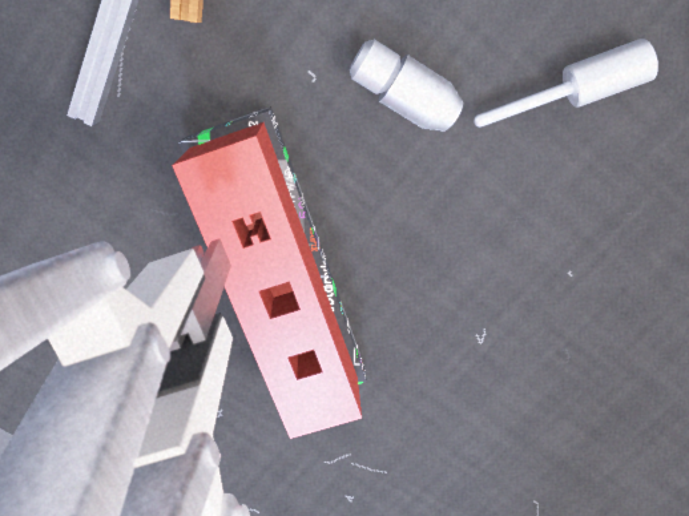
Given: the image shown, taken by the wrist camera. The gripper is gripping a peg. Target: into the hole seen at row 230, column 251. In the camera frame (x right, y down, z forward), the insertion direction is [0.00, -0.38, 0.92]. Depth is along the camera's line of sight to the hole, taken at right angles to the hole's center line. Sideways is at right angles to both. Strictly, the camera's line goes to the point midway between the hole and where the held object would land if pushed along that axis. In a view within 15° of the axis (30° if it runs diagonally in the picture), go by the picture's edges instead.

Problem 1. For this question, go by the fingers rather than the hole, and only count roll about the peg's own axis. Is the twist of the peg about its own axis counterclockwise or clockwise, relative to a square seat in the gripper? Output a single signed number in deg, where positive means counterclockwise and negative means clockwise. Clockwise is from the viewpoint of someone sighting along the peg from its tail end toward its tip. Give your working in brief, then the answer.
Across its tip, its midline runs from (197, 261) to (225, 251)
Square in the fingers, that would run from (197, 261) to (225, 251)
So it's rolled about 0°
Final answer: 0

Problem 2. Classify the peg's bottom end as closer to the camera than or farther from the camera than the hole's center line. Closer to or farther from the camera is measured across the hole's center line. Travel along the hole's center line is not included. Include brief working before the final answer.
Tip at (211, 256), hole at (251, 230)
Gap along the axis ≈ 22.9 mm
Pushed straight in, it lands at (222, 231)
Its miss has a component of 11.6 px farther from the camera
Scale that way ≈ 2.96 px/mm
Offset = 11.6 / 2.96 = 3.9 mm
Final answer: Farther
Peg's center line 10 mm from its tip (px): (206, 268)
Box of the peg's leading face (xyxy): [192, 238, 230, 274]
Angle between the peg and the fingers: 2°
